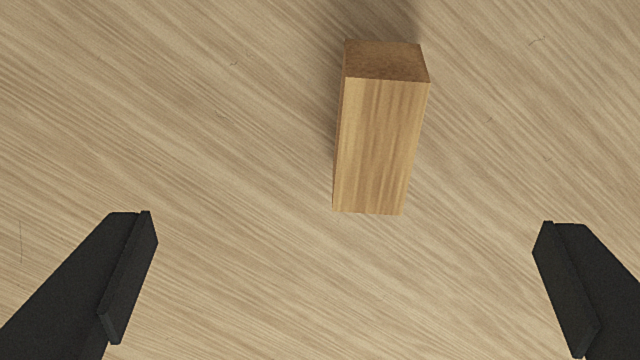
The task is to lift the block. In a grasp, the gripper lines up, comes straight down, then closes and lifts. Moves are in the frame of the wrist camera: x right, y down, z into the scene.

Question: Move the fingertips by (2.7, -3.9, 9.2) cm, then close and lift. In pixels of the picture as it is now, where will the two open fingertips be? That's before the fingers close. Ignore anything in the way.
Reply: (300, 103) and (505, 108)

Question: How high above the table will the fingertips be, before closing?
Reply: 0.9 cm

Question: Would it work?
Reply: Yes

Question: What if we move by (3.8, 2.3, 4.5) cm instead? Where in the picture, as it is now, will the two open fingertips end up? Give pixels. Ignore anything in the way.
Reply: (330, 290) and (600, 297)

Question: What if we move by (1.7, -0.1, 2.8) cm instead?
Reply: (251, 211) and (555, 218)

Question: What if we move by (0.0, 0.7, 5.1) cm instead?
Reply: (208, 234) and (465, 240)

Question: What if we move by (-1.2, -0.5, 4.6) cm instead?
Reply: (164, 196) and (430, 202)

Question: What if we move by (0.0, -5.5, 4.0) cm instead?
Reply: (199, 19) and (477, 24)

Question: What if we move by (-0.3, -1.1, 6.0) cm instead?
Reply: (205, 175) and (449, 180)

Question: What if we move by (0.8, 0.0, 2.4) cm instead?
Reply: (215, 217) and (526, 225)
